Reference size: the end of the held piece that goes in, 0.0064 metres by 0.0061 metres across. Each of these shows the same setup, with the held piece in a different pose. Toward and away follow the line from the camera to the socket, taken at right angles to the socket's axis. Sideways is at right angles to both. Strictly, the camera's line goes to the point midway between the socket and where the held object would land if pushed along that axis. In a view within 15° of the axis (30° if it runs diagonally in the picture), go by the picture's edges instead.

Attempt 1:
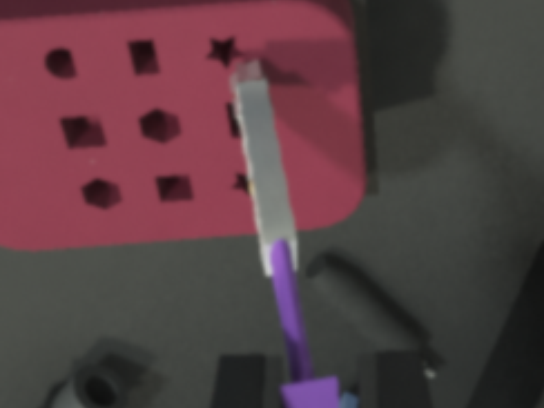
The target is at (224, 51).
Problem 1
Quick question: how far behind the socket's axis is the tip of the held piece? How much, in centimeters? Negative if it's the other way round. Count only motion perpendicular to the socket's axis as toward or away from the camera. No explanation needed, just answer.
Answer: 0.2
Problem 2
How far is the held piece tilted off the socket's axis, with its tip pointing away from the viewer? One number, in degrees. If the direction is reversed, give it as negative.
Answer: -12
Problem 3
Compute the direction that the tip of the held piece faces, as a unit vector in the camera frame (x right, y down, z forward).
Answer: [-0.21, -0.76, 0.62]
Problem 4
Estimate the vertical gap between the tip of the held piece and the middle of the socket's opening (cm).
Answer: 0.2 cm

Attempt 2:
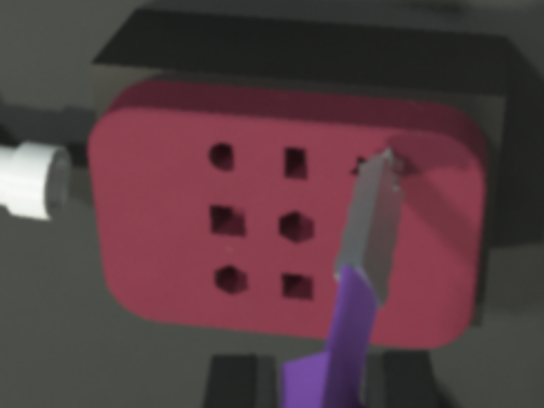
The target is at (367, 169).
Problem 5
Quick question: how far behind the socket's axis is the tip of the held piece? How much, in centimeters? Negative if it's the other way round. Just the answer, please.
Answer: -0.3
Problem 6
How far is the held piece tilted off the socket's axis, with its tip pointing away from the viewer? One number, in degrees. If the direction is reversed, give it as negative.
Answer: 0
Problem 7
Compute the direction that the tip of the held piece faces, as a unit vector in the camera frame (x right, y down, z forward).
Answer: [0.12, -0.48, 0.87]
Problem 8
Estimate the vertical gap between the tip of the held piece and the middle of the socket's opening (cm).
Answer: 0.1 cm

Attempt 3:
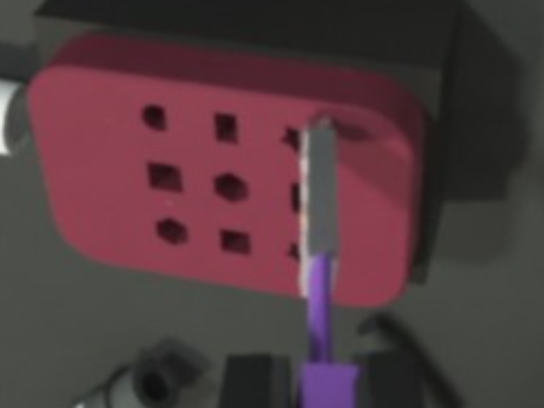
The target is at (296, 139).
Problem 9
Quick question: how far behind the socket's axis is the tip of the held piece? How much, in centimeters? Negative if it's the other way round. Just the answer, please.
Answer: -0.6
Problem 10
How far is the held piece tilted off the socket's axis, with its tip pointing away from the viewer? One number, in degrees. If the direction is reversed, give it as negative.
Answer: 5
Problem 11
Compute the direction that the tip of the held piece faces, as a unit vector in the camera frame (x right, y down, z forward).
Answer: [-0.05, -0.59, 0.80]
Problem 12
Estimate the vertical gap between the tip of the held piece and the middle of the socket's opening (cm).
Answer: 0.1 cm

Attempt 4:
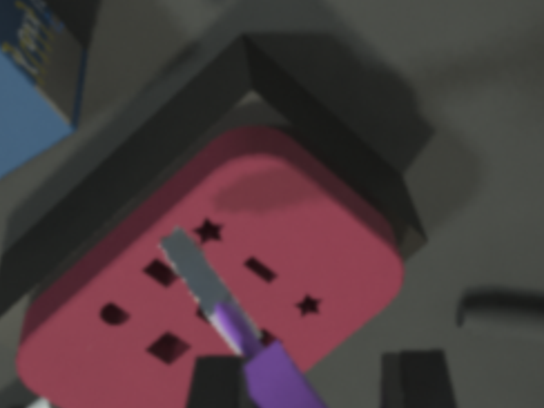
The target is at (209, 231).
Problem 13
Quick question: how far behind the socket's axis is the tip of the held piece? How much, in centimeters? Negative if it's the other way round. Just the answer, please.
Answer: -0.7
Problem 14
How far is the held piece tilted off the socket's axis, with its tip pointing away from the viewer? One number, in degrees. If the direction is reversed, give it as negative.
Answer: 14
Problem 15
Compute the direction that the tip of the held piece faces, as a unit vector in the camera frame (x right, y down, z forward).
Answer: [-0.42, -0.23, 0.88]
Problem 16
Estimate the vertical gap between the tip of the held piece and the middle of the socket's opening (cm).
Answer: 1.3 cm

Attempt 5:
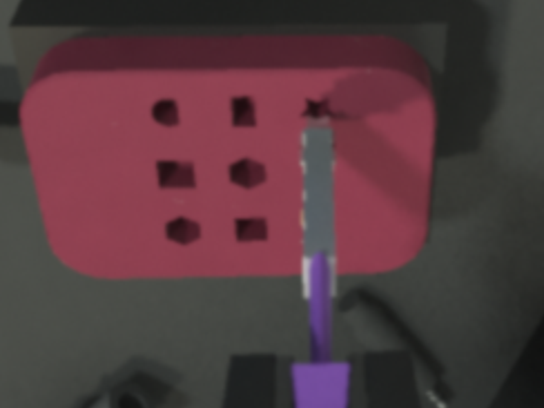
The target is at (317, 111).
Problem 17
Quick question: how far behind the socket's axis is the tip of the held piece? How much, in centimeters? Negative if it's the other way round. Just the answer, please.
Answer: 0.0
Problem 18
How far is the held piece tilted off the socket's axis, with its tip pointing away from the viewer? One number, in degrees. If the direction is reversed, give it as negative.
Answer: 0
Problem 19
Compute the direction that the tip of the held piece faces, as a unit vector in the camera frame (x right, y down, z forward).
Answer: [-0.05, -0.59, 0.80]
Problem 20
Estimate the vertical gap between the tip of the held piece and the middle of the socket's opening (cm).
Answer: 0.5 cm

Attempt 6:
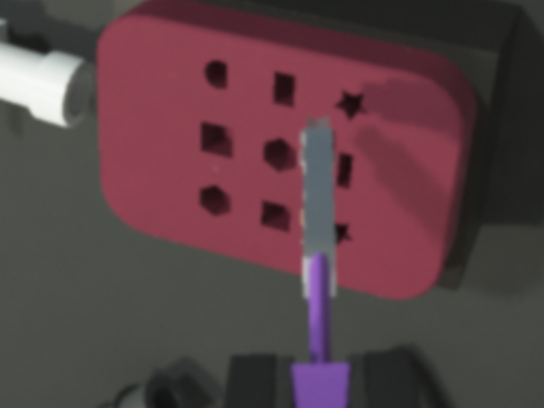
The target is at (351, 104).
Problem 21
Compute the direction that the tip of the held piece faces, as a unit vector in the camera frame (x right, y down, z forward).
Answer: [-0.05, -0.59, 0.80]
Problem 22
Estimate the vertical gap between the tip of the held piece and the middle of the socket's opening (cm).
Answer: 1.2 cm

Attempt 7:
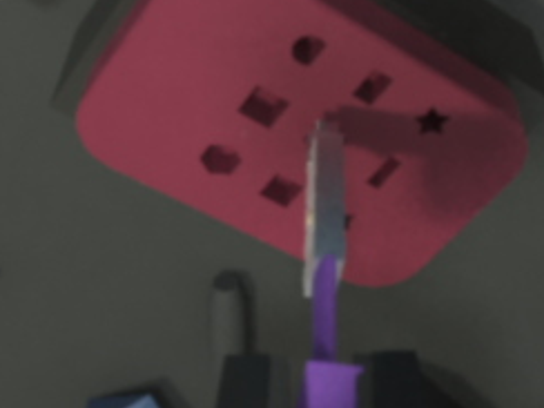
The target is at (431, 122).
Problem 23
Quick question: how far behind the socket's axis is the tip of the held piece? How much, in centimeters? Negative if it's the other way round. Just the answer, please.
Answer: -0.2
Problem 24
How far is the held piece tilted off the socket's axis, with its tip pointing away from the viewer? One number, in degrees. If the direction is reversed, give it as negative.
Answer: 1
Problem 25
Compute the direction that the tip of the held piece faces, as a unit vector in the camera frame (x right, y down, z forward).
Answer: [-0.03, -0.58, 0.81]
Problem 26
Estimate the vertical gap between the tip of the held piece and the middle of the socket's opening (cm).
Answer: 0.3 cm

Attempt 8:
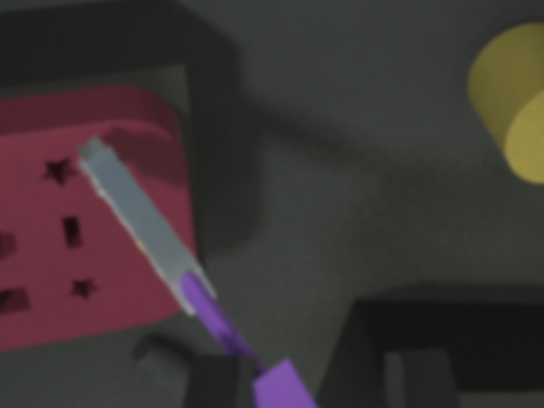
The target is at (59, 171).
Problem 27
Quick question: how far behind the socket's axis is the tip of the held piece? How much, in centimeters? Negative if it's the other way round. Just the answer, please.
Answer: -0.9
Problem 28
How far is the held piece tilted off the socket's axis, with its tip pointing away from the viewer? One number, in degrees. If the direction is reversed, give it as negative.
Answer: -1
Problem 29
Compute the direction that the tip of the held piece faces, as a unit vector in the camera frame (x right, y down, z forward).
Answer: [-0.58, -0.53, 0.62]
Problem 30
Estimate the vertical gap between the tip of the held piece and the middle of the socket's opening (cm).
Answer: 0.7 cm
